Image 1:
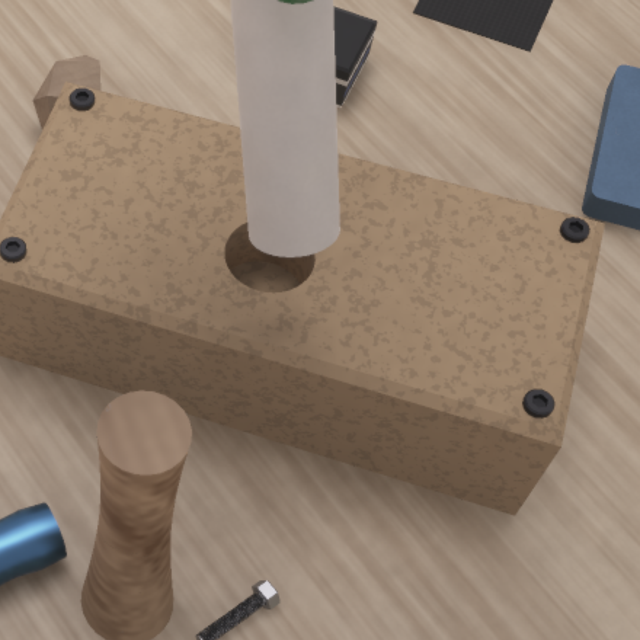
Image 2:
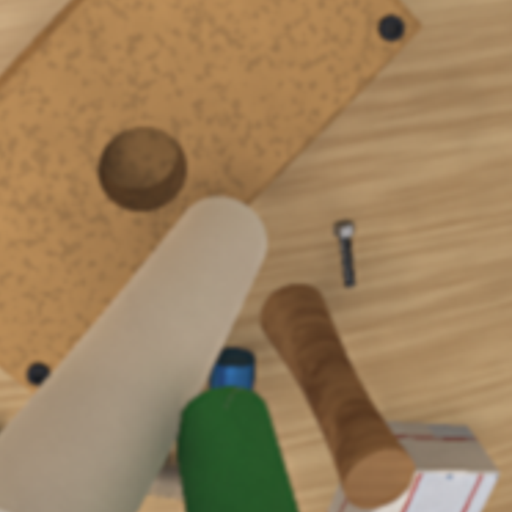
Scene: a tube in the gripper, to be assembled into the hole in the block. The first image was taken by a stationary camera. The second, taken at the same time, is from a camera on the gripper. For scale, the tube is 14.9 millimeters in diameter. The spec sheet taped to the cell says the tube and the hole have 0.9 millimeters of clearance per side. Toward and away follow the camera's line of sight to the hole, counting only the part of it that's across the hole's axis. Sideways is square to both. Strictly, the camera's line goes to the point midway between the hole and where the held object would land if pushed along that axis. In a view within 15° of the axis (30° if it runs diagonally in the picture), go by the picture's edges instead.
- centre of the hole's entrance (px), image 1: [269, 255]
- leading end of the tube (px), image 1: [294, 231]
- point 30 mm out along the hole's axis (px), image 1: [292, 151]
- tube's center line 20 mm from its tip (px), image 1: [288, 125]
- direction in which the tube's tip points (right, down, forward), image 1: [0.17, 0.78, 0.60]
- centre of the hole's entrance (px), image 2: [142, 170]
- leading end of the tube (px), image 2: [221, 240]
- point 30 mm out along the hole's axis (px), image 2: [158, 228]
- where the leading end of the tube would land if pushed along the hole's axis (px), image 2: [200, 193]
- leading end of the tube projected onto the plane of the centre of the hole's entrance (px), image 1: [275, 309]
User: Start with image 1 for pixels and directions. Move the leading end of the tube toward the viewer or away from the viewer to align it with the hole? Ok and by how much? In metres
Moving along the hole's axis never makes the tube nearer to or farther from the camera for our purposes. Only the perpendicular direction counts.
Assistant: away, 0.0114 m
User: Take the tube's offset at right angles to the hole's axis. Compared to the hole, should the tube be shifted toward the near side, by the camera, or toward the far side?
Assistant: Toward the far side, 11.4 mm.
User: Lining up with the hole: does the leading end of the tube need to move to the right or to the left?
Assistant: left
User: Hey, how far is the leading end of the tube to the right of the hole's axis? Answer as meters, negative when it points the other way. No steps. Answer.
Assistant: 0.0032
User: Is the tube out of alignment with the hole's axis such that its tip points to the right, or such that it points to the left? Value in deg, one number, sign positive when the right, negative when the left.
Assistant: 13
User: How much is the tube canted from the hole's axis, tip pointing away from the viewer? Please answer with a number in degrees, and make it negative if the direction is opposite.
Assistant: -18
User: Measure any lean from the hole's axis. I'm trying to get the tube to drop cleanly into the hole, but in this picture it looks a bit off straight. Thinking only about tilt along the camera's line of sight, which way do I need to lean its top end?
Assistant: Toward the camera
